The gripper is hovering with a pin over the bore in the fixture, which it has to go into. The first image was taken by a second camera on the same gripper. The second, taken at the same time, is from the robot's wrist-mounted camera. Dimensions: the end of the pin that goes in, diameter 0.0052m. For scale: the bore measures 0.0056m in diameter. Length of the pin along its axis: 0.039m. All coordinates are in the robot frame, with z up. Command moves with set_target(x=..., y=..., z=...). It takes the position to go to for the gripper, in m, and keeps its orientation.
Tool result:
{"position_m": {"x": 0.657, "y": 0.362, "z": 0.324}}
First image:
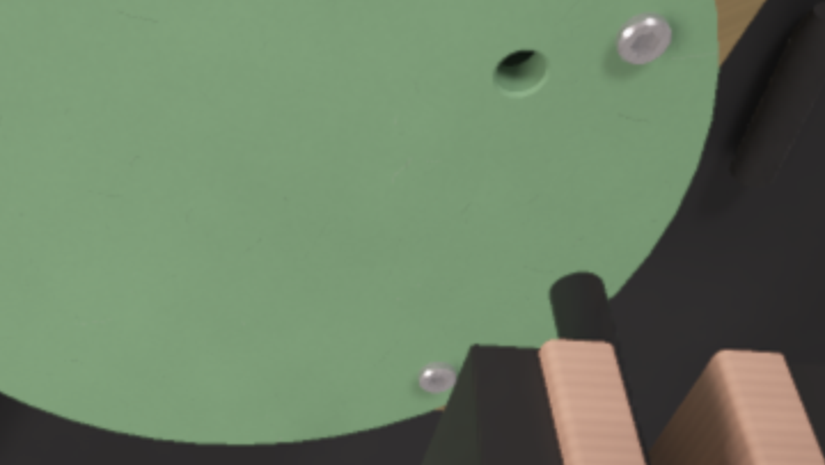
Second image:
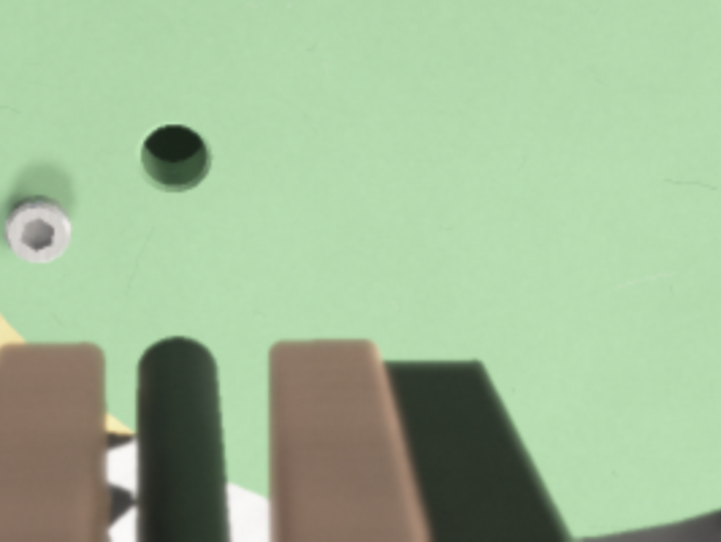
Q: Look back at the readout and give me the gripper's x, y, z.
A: {"x": 0.657, "y": 0.362, "z": 0.324}
